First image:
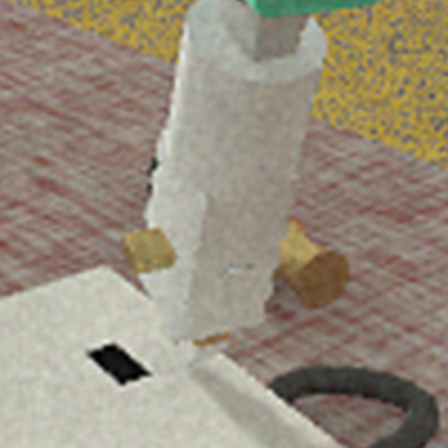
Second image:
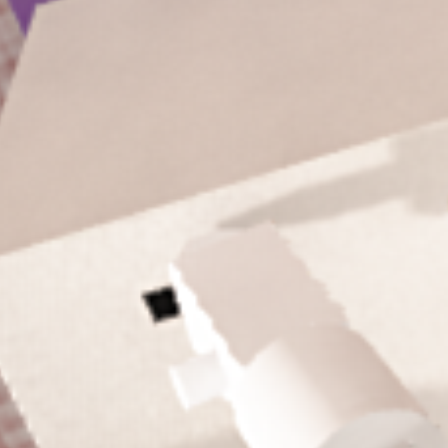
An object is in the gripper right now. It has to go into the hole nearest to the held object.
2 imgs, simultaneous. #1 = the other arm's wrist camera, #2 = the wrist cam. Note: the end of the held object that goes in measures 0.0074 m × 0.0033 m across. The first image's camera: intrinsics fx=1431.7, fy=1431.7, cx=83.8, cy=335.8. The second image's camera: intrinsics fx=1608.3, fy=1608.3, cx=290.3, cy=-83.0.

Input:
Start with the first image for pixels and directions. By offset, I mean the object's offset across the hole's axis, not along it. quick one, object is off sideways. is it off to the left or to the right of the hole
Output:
to the right
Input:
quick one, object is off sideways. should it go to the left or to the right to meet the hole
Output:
to the left
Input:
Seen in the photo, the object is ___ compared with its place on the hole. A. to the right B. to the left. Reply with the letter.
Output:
A
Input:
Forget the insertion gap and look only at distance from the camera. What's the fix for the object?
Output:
Move it away from the camera.
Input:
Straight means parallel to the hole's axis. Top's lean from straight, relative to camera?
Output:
19° toward the camera.
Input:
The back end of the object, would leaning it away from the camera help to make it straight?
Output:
Yes
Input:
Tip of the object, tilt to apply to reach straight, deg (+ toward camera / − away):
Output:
19°
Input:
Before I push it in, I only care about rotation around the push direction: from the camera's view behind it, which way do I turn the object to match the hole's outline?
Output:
Counterclockwise
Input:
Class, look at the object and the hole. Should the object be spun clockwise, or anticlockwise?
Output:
anticlockwise
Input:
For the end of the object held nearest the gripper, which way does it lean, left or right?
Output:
right
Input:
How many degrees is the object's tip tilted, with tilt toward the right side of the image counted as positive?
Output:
-9°
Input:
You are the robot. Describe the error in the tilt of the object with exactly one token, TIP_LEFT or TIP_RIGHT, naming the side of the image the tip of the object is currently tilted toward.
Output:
TIP_LEFT
